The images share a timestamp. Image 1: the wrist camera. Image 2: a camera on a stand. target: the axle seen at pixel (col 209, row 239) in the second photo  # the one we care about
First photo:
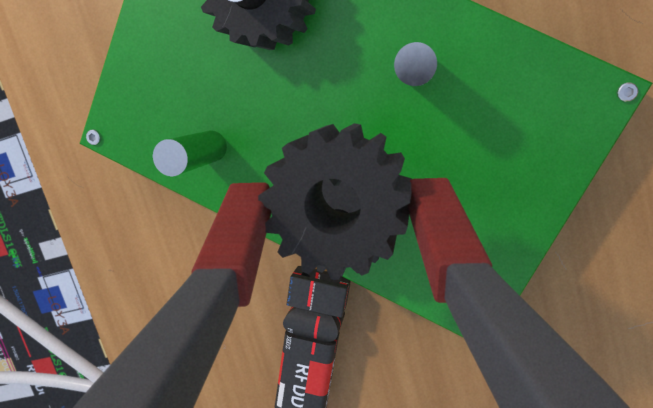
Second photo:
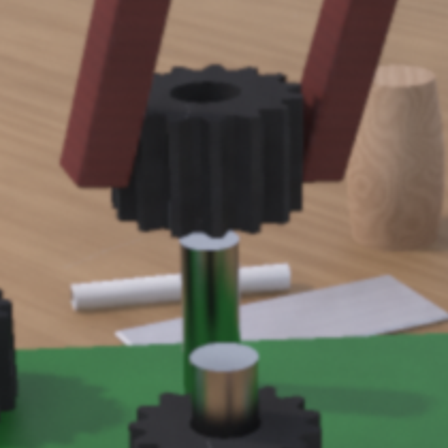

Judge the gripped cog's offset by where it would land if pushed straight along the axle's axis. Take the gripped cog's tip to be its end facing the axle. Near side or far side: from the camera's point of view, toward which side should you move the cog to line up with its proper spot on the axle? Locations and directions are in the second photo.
Far side
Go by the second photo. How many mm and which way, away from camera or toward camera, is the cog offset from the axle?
34 mm toward the camera.
